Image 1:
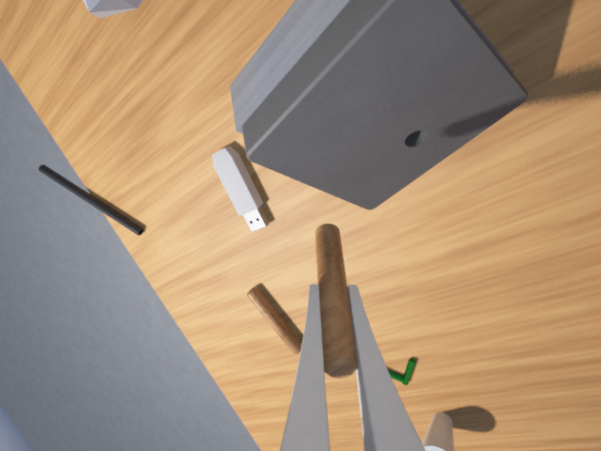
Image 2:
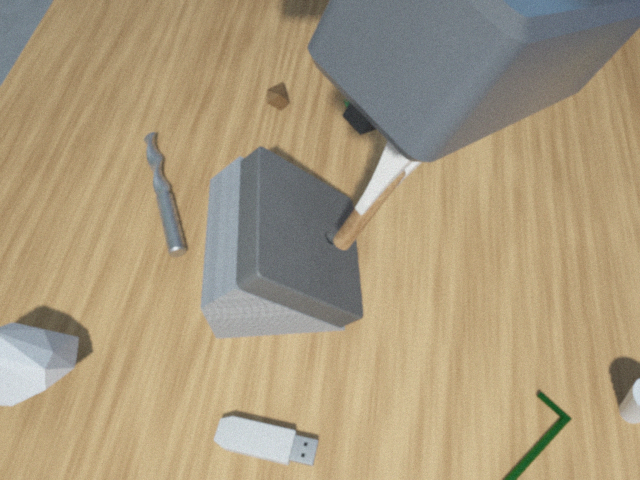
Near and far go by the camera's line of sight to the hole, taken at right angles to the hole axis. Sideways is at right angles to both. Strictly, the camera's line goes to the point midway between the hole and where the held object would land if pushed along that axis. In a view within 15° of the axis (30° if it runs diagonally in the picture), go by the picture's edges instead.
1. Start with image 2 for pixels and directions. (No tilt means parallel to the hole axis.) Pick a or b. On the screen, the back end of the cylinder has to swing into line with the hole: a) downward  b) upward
a
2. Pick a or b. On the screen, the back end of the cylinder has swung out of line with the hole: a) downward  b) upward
b
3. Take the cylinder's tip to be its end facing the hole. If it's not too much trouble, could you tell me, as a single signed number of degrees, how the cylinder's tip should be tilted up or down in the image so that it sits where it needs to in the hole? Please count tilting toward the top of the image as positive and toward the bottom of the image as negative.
+18°
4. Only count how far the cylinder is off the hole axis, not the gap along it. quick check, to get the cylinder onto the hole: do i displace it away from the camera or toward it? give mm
away from the camera, 43.0 mm
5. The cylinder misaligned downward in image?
Yes
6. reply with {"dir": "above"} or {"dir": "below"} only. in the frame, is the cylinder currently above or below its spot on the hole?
{"dir": "below"}
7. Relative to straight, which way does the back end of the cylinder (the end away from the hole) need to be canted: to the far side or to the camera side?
Far side
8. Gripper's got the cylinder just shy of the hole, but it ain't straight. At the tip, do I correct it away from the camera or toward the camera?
Toward
